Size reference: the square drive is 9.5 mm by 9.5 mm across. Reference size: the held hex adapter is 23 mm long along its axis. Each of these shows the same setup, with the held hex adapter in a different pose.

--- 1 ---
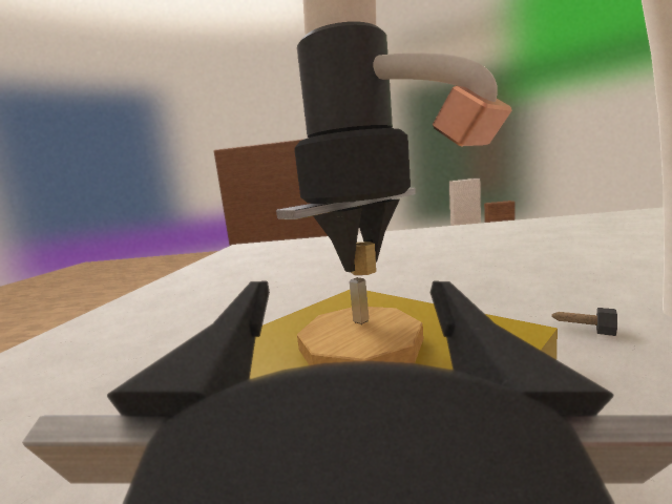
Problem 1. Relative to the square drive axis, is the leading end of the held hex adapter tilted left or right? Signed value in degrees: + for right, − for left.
-1.1

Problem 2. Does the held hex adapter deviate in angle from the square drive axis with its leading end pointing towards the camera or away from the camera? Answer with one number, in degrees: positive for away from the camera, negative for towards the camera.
-1.1

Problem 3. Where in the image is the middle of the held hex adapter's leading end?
(363, 272)

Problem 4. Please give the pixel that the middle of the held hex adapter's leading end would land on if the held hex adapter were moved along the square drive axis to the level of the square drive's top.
(363, 275)

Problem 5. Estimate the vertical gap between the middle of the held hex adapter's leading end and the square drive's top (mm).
3 mm

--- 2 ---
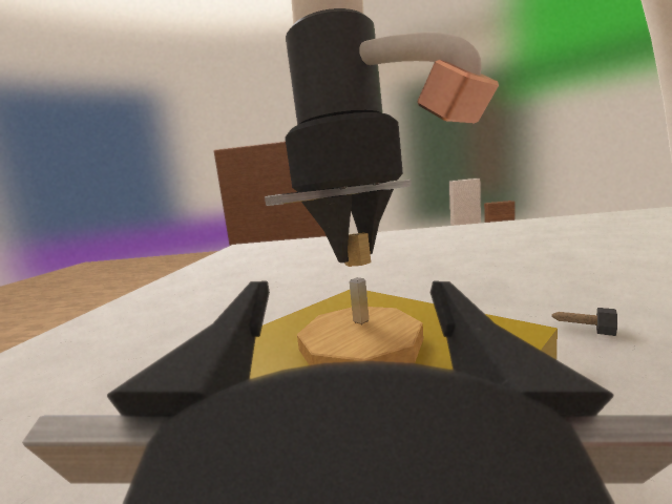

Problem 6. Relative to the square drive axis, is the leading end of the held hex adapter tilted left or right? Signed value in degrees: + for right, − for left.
+1.7

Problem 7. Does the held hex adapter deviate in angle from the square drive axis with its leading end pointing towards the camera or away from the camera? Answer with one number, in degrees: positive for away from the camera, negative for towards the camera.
-4.3

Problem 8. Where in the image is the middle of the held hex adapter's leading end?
(357, 263)

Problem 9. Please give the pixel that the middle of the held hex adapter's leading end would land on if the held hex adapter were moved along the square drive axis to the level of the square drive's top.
(359, 277)

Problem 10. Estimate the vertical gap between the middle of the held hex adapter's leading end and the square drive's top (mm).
11 mm
